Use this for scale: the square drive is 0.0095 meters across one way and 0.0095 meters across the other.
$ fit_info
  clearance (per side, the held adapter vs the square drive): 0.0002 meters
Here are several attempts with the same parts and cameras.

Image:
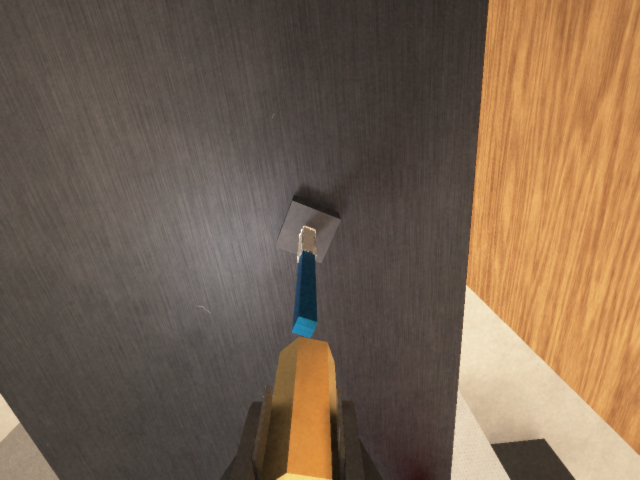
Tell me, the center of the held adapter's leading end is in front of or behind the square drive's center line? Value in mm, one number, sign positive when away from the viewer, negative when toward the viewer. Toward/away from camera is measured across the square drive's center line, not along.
-0.7
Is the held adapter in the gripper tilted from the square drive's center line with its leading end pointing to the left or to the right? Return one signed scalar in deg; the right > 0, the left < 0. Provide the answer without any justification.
1.5
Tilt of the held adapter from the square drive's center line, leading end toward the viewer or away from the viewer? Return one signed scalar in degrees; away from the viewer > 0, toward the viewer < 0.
-3.2
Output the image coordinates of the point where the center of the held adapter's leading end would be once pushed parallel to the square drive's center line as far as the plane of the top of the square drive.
(307,326)

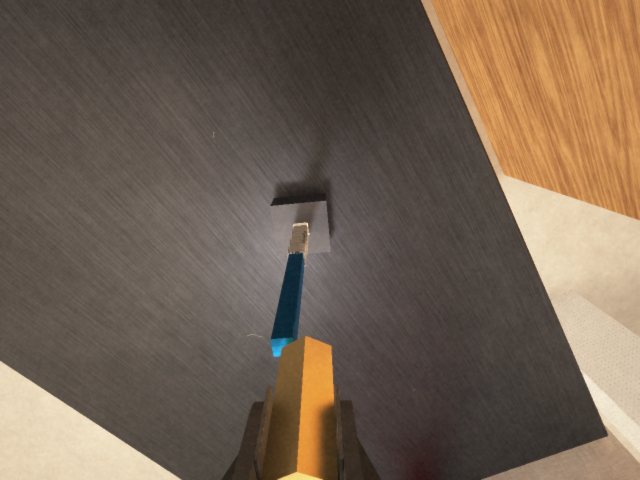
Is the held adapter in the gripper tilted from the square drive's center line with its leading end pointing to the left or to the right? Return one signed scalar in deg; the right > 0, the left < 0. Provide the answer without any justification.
0.0
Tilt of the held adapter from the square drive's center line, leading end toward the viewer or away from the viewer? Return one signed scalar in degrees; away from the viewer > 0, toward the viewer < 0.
0.0
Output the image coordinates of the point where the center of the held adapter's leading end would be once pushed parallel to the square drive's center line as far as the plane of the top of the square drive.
(307,347)
